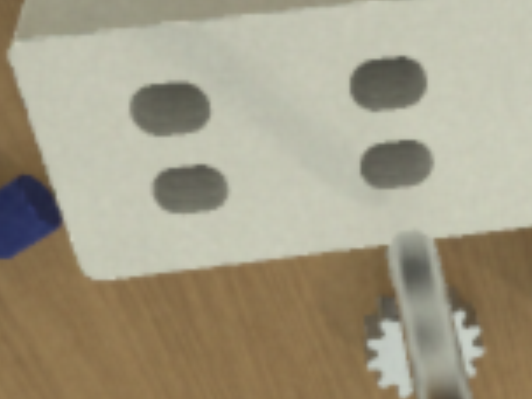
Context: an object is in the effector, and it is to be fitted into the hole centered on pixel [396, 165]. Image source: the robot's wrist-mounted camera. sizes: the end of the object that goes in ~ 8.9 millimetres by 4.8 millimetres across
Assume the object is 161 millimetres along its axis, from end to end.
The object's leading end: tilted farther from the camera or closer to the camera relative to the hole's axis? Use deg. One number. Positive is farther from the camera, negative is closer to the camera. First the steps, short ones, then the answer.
If it were straight, the object would be seen about 32° from end-on
It's seen about 34° from end-on
Its tail end leans 34 - 32 = 2° farther from the camera, so its leading end points closer to the camera
Answer: -2
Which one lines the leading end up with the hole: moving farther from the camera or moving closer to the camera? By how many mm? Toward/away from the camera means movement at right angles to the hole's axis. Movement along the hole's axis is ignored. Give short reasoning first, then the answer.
Leading end at (408, 237), hole at (396, 165)
Gap along the axis ≈ 4.4 mm
Pushed straight in, it lands at (405, 224)
Its miss has a component of 59.8 px farther from the camera
Scale that way ≈ 5.06 px/mm
Offset = 59.8 / 5.06 = 11.8 mm
Answer: closer, 11.8 mm
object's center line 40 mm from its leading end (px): (440, 383)
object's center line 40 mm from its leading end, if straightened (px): (438, 375)
